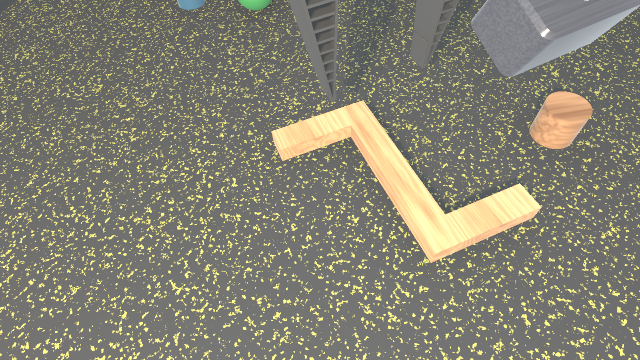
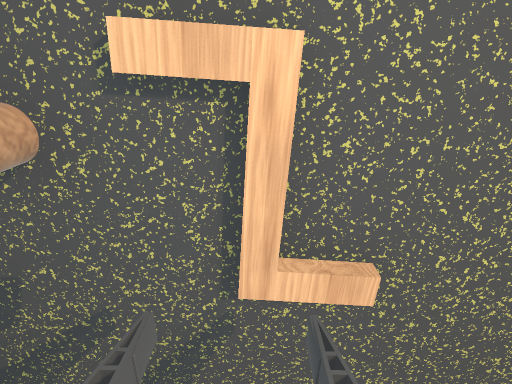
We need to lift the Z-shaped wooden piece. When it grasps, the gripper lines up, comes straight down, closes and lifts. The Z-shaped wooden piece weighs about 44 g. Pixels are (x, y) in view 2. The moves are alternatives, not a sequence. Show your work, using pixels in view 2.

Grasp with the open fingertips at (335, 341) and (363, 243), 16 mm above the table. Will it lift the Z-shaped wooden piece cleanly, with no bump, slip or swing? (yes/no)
Way in: clear.
Between the pads: nothing. They close 2 mm short of it.
Answer: no

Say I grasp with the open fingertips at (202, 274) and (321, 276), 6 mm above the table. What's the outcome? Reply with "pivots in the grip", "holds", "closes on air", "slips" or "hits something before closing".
Way in: a finger hits the Z-shaped wooden piece at (323, 296).
Answer: hits something before closing

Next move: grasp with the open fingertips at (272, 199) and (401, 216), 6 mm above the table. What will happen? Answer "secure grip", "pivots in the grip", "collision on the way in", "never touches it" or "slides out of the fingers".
Way in: a finger hits the Z-shaped wooden piece at (269, 218).
Answer: collision on the way in
